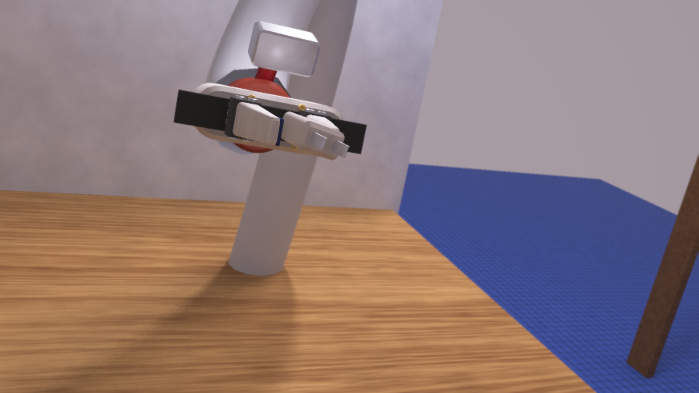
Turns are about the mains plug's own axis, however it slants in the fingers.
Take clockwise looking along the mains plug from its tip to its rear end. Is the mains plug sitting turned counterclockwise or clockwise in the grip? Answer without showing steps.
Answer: clockwise
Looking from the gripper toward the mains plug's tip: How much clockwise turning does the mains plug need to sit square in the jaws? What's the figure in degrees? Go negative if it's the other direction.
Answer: +9.6
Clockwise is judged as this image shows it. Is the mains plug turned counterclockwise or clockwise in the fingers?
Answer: clockwise
